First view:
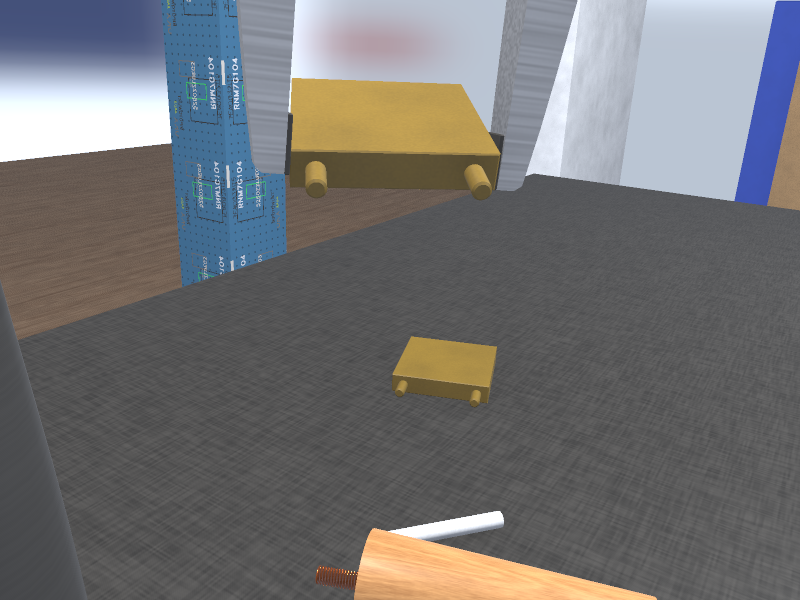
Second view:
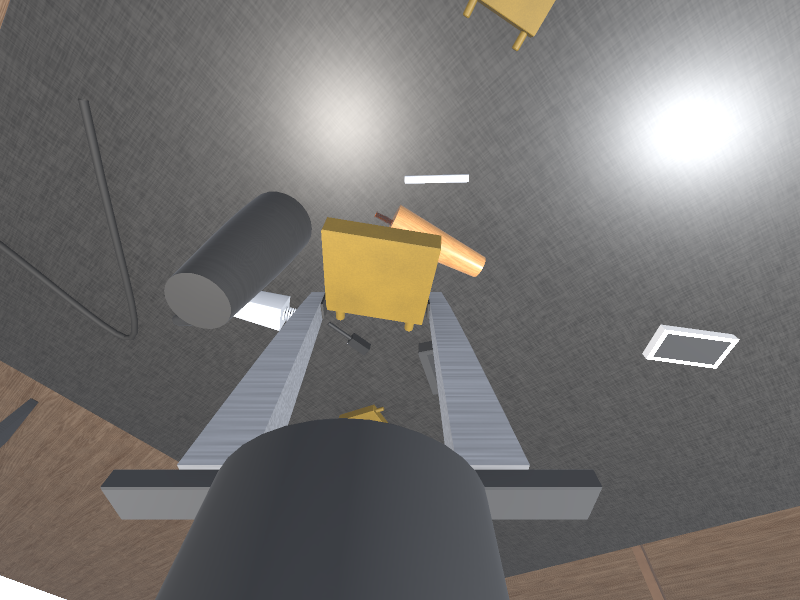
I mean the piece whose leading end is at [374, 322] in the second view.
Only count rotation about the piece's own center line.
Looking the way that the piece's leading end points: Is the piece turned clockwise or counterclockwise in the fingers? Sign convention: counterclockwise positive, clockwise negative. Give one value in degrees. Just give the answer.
-7
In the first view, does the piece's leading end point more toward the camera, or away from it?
Toward
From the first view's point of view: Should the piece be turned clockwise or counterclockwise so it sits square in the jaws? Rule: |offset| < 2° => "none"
Clockwise
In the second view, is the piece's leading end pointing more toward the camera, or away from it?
Away
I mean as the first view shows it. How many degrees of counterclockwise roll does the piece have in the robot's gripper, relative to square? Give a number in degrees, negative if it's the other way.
+7
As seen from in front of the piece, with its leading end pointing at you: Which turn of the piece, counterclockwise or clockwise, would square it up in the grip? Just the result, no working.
Clockwise
